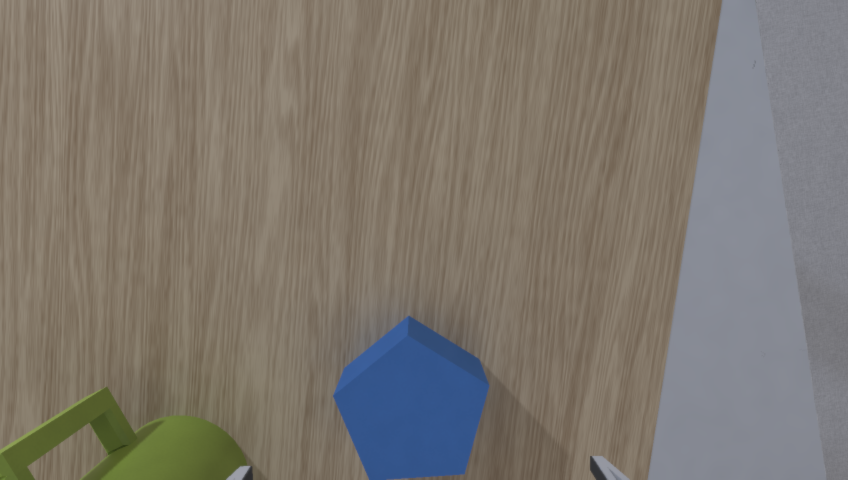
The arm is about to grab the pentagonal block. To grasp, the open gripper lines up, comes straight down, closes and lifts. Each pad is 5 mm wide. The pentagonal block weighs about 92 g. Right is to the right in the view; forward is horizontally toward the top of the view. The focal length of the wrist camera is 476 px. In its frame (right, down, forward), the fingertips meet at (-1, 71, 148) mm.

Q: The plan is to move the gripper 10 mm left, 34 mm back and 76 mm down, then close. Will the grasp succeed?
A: Yes.

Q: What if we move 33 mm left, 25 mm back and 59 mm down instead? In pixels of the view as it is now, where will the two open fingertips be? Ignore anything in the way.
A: (224, 448) and (463, 441)

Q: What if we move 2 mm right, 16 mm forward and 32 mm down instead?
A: (286, 382) and (566, 374)
